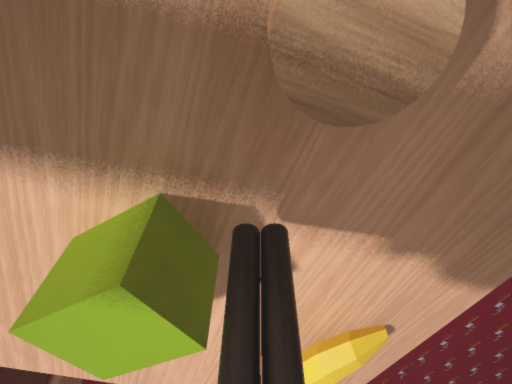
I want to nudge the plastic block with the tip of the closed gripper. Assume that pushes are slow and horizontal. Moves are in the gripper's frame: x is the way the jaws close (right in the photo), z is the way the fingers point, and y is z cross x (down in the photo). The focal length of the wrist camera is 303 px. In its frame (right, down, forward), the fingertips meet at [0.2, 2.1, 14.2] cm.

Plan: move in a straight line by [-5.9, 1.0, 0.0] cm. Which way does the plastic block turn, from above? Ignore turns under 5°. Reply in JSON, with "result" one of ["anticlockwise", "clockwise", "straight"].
{"result": "anticlockwise"}
